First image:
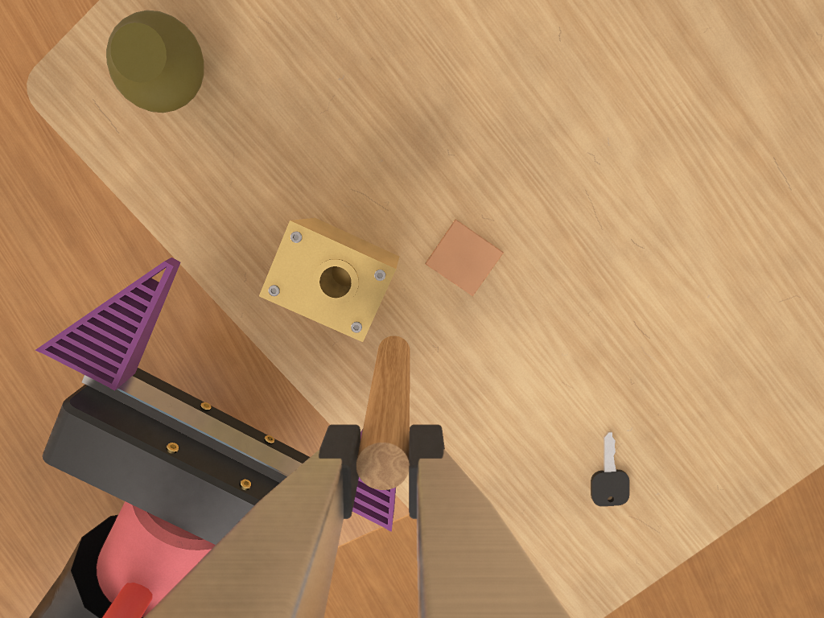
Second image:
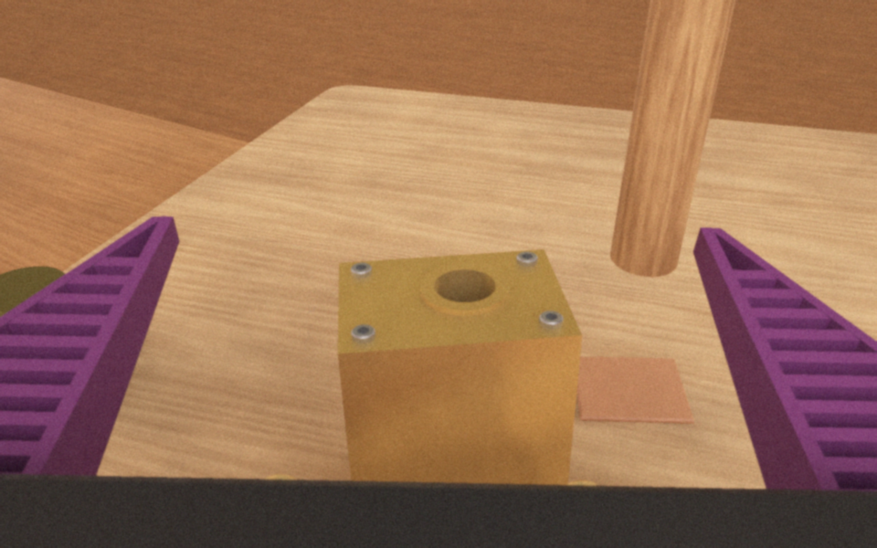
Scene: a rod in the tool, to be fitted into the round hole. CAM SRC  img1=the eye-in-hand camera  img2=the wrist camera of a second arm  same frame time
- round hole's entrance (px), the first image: [335, 282]
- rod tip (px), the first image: [394, 351]
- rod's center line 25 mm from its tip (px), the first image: [392, 371]
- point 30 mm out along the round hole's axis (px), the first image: [324, 293]
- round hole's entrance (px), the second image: [464, 285]
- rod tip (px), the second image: [643, 258]
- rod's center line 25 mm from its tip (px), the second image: [664, 149]
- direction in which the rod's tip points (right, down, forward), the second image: [-0.01, 0.83, 0.56]
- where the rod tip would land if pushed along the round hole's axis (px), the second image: [636, 309]
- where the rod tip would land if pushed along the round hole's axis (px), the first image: [395, 343]

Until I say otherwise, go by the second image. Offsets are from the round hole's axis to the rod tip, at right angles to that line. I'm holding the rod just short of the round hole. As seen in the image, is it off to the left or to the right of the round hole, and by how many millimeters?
To the right, 38.6 mm

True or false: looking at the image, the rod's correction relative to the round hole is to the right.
False

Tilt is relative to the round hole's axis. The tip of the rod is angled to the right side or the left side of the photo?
It is angled to the left side.

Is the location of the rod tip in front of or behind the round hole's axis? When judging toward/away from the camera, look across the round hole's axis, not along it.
in front

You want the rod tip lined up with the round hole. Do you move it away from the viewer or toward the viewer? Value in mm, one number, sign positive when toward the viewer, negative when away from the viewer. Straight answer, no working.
-5.1

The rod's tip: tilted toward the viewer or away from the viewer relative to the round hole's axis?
away

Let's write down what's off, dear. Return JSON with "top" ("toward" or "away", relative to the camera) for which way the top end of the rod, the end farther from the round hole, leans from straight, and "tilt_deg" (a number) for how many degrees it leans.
{"top": "toward", "tilt_deg": 2}

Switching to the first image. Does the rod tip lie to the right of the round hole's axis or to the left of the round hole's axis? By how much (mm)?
26.6 mm right

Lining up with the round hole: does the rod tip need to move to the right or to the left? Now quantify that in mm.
26.6 mm left

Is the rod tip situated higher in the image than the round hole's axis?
no

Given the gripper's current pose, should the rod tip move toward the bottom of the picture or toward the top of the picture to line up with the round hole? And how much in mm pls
28.5 mm up
